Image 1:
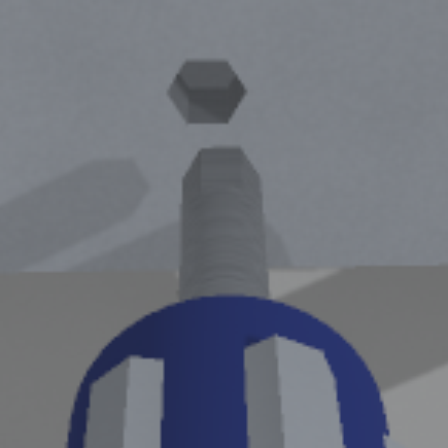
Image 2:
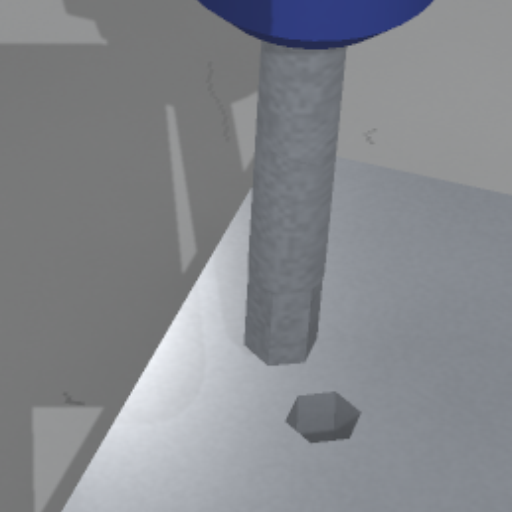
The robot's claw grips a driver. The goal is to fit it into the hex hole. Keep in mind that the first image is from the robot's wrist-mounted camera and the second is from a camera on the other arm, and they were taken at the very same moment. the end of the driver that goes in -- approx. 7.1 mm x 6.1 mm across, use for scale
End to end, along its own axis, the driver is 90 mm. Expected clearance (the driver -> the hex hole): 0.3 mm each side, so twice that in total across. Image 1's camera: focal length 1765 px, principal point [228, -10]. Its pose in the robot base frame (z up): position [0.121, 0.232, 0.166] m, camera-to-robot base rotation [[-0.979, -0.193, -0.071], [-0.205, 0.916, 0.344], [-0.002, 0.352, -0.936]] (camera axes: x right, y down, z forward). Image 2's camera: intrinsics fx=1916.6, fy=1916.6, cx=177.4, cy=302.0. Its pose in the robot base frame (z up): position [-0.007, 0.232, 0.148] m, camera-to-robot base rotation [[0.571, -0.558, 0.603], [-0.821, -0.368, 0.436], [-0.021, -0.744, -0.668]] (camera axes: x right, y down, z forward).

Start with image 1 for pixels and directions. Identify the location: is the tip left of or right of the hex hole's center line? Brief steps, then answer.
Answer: Tip at [221, 176], hex hole at [206, 92]
Gap along the axis ≈ 9.6 mm
Pushed straight in, it lands at [221, 131]
Its miss has a component of 16.1 px right
Scale that way ≈ 10.48 px/mm
Offset = 16.1 / 10.48 = 1.5 mm
Answer: right
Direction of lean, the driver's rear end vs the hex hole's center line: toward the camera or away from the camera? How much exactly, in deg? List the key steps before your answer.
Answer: Tip at [221, 176]
30 mm back along its center line: [225, 339]
If it were straight, that would be at [219, 357]
The difference has a component of 17.5 px toward the camera
At about 11.59 px/mm, that's 17.5 / 11.59 = 1.5 mm
Its rear end leans asin(1.5 / 30) = 3° that way, so its tip points away from the camera
Answer: toward, 3°
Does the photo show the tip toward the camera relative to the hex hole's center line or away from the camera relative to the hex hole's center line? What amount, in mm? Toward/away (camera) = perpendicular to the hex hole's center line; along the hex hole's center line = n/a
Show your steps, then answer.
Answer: Image 1: tip at [221, 176], hex hole at [206, 92]
Image 2: tip at [280, 344], hex hole at [323, 417]
Let g be the gap along the axis, d the offset away from image 1's camera, and s the offset to the right in image 1
s ≈ 1.5 mm
In image 1 it looks 7.6 mm out along the axis: 0.4 g + 0.91 d - 0.01 s = 7.6
In image 2 it looks 6.7 mm out along the axis: 0.7 g + 0.24 d - 0.67 s = 6.7
Solving: g = 9.6 mm, d = 4.2 mm
Answer: away, 4.2 mm
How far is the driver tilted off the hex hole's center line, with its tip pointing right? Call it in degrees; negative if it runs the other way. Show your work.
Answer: Tip at [221, 176]
30 mm back along its center line: [225, 339]
If it were straight, that would be at [219, 357]
The difference has a component of 6.0 px right
At about 13.4 px/mm, that's 6.0 / 13.4 = 0.4 mm
Its rear end leans asin(0.4 / 30) = 1° that way, so its tip points left
Answer: -1
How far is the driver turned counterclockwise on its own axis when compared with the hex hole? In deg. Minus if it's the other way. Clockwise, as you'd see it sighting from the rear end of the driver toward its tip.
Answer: 0
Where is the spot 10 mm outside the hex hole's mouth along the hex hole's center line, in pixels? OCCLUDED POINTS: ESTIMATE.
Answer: [205, 137]
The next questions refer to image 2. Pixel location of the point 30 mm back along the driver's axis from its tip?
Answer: [299, 94]
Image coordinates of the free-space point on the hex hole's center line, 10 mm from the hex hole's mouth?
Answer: [326, 343]
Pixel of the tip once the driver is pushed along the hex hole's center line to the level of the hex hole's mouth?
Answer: [278, 415]
